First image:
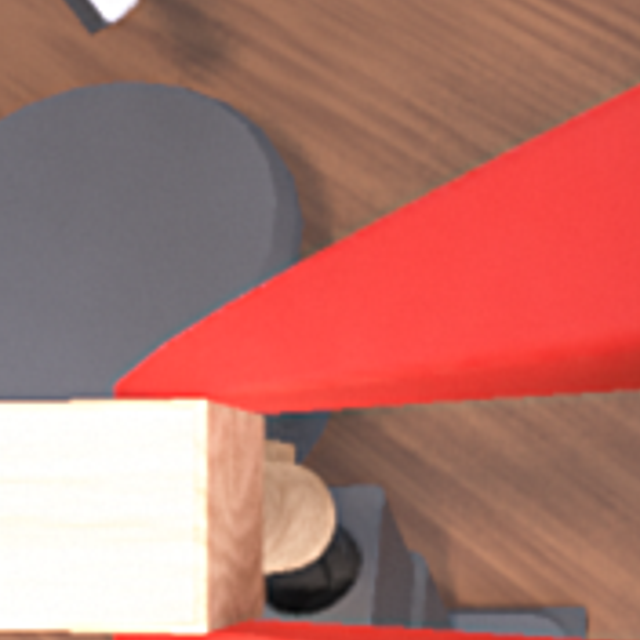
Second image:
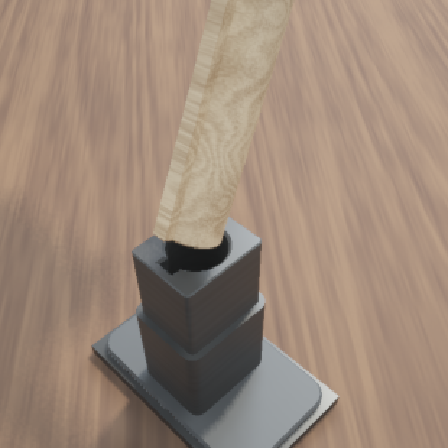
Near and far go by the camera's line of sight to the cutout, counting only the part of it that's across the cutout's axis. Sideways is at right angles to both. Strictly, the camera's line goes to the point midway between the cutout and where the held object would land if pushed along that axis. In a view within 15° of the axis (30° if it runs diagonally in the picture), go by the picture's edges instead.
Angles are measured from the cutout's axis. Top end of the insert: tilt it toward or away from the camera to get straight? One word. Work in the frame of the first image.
away
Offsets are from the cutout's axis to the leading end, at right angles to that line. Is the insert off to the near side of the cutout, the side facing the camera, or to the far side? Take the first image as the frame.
far
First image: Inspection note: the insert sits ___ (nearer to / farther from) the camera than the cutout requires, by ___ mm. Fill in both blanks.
Farther from, 4 mm
